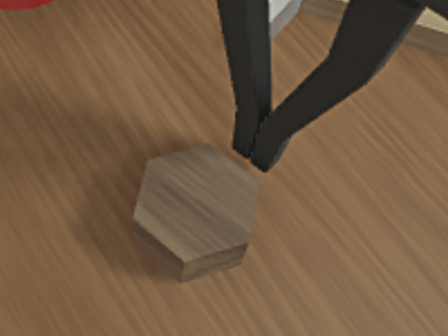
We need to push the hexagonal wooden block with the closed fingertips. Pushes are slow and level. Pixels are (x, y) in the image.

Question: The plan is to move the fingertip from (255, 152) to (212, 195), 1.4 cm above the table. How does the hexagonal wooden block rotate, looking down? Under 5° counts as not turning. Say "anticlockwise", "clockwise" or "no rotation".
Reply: no rotation
